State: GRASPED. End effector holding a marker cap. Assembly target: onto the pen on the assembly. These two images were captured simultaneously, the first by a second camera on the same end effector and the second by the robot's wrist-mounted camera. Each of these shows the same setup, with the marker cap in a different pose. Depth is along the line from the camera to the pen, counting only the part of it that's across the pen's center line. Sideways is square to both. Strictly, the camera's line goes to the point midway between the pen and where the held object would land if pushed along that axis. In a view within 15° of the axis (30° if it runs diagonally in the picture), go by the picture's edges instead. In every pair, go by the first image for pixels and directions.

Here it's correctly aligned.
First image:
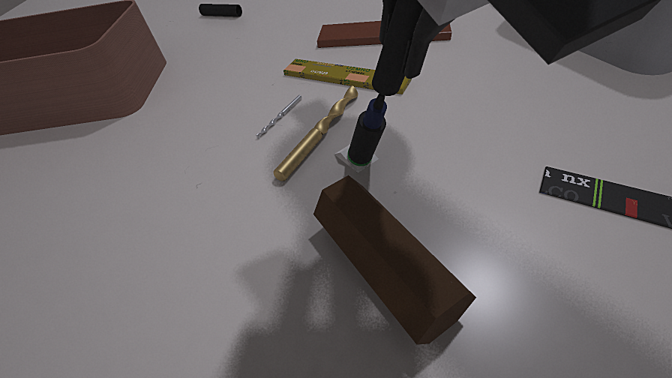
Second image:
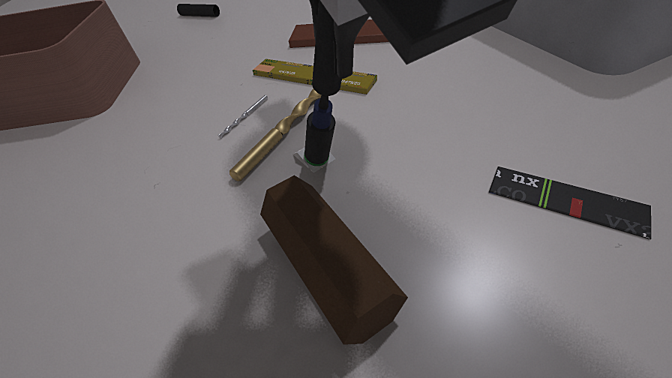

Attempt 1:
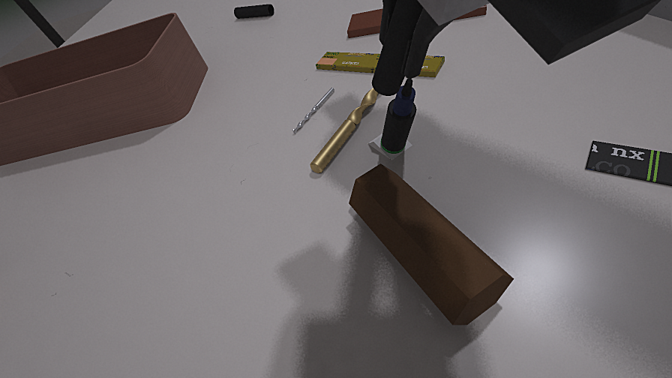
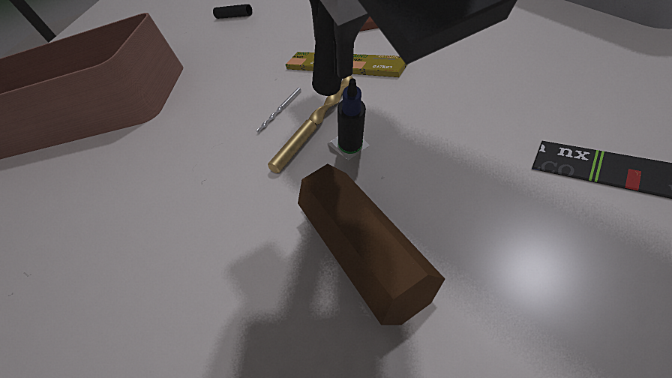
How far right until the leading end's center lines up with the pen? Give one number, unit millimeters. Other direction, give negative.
+10.3

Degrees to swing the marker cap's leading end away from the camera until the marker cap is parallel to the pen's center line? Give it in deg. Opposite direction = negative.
+4

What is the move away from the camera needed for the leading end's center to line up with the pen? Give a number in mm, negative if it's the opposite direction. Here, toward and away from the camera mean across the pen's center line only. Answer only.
+8.9

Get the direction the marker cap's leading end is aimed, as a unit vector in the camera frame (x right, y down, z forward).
[-0.12, 0.41, 0.90]

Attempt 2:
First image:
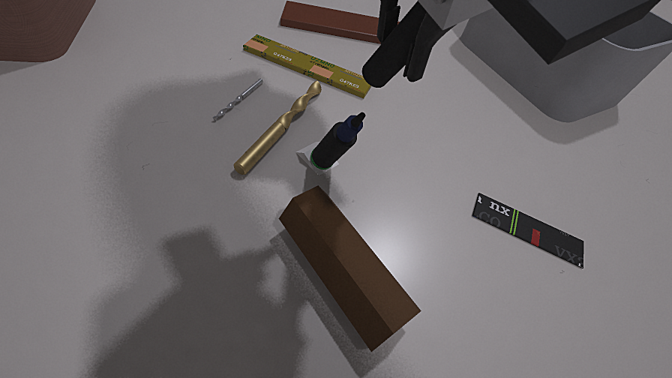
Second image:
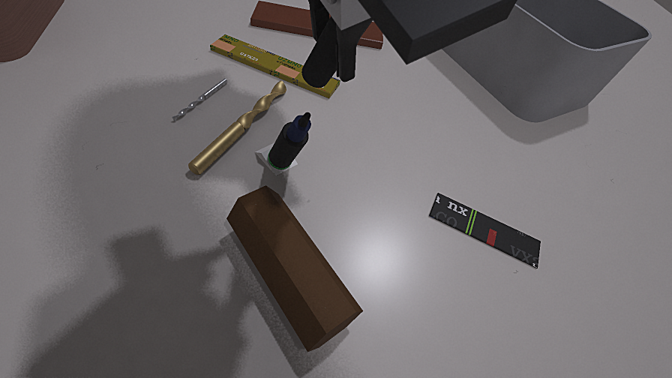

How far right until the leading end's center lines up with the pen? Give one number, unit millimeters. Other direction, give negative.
+8.2

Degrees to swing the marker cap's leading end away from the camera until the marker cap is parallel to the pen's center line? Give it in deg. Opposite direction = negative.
-2

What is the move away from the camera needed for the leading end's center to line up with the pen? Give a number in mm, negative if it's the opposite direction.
-7.2

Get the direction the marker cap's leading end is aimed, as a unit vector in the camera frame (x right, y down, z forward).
[-0.40, 0.24, 0.89]

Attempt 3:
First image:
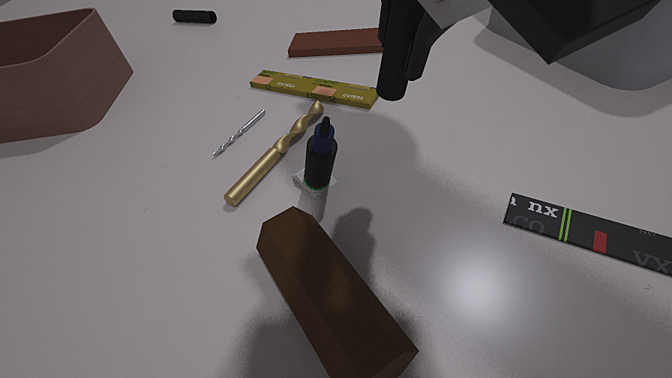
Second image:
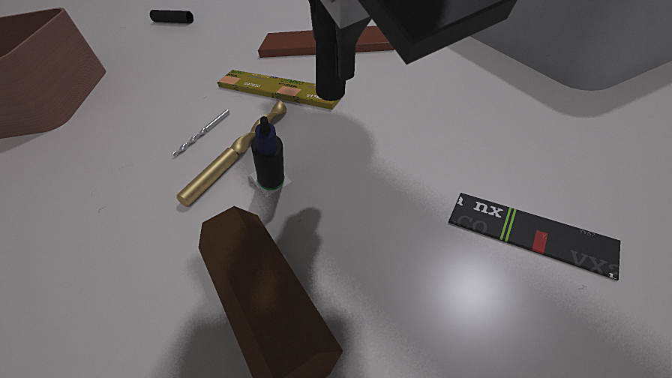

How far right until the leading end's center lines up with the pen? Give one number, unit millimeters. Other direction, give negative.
-23.5

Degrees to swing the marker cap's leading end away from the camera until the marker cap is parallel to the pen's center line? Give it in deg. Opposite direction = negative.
+8

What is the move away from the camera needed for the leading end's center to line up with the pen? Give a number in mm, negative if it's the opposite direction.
-21.5

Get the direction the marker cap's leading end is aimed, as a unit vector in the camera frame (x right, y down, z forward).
[-0.04, 0.56, 0.83]

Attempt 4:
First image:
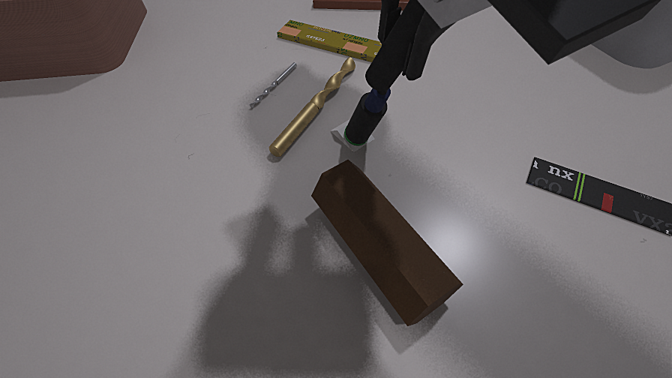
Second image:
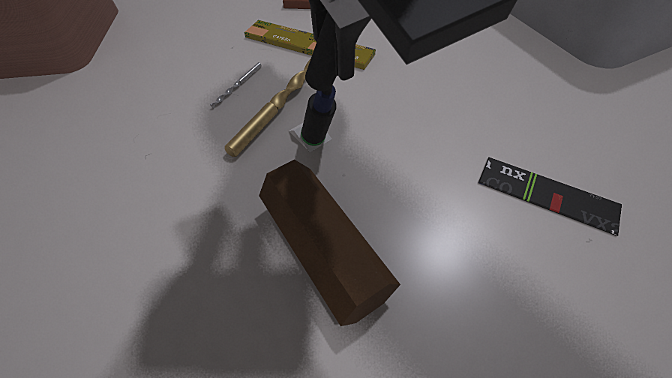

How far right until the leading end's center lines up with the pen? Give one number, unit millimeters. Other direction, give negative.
+4.1

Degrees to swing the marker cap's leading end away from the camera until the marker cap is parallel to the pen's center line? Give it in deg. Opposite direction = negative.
+5

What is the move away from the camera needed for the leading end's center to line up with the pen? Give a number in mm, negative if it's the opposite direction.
+3.7

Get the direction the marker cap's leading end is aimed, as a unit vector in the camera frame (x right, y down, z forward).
[-0.30, 0.31, 0.90]

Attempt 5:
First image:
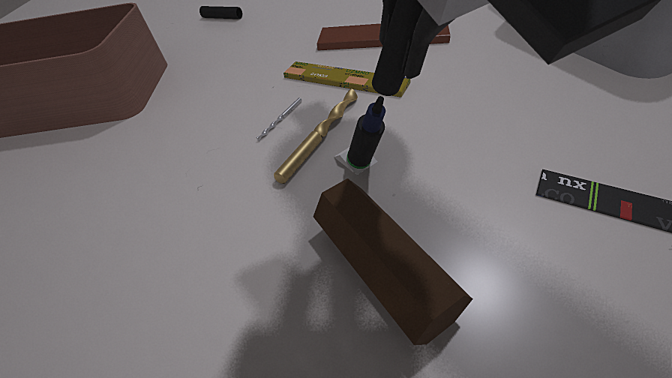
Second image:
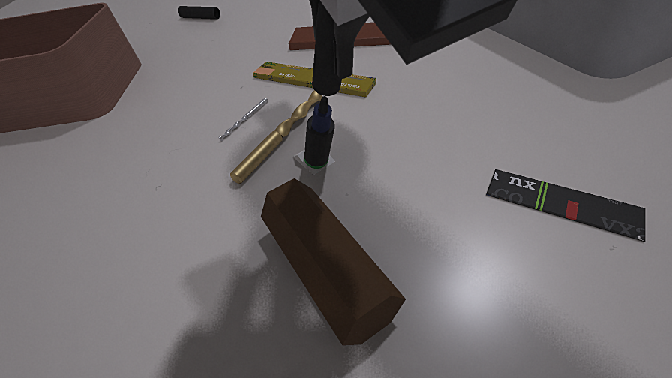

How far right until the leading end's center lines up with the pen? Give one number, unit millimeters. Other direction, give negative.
+0.1

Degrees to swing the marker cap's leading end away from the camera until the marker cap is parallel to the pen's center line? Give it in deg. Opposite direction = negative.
0

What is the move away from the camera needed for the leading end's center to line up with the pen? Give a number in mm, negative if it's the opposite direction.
-0.2

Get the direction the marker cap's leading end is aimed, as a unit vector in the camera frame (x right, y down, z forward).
[-0.12, 0.41, 0.90]
